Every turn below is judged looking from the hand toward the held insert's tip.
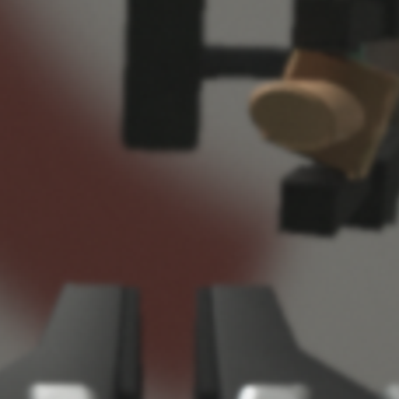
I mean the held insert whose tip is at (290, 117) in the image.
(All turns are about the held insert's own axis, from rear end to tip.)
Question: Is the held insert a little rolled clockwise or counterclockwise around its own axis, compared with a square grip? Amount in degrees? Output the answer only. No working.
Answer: counterclockwise, 17 degrees

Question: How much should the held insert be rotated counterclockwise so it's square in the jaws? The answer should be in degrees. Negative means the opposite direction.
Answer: -17
